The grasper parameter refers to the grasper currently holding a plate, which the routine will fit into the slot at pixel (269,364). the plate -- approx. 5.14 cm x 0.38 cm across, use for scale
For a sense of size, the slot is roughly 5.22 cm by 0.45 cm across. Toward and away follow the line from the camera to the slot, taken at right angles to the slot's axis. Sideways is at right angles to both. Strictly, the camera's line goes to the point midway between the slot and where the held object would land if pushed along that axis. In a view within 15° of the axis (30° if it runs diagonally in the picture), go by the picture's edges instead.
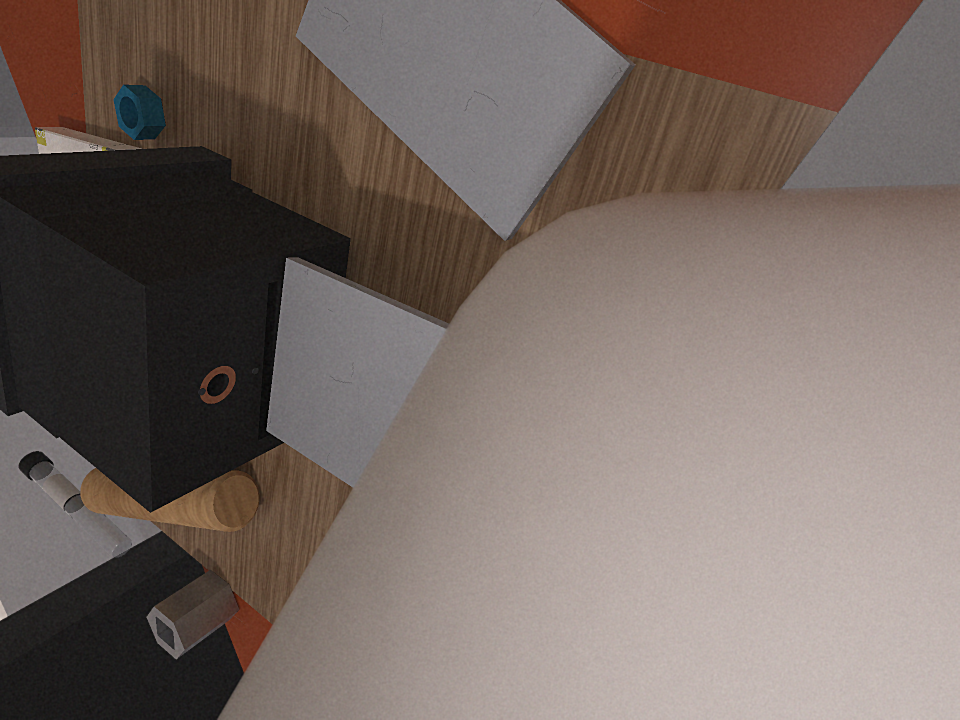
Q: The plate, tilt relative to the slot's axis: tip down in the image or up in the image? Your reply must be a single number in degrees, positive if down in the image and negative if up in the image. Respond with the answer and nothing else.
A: 1
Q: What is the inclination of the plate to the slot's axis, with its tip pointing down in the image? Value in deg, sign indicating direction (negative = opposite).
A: 1
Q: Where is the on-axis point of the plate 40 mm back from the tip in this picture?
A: [385, 405]
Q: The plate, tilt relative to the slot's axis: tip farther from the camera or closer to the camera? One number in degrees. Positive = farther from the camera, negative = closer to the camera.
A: 6
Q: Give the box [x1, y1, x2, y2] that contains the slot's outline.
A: [257, 279, 281, 440]
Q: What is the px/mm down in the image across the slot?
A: 3.6
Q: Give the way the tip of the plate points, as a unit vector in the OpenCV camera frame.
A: [-0.80, -0.37, 0.48]
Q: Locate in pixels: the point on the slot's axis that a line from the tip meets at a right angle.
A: [279, 371]
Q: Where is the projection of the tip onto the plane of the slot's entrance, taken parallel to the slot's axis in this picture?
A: [270, 341]
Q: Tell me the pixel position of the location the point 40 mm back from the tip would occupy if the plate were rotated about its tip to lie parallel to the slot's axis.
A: [391, 412]
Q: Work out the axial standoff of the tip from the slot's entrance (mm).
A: 4.2 mm
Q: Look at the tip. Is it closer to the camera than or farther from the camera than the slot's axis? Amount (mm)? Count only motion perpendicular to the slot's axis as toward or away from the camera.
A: Closer, 5.2 mm
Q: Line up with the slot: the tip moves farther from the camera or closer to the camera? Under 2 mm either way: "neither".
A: Farther
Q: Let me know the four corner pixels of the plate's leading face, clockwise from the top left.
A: [285, 257], [297, 257], [276, 427], [265, 430]
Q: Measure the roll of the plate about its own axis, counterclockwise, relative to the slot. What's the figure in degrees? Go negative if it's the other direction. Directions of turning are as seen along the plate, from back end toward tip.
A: -7
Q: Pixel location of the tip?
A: [280, 347]
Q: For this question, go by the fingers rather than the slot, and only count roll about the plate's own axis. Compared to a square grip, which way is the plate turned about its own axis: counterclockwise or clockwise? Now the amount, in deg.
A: Counterclockwise, 15°
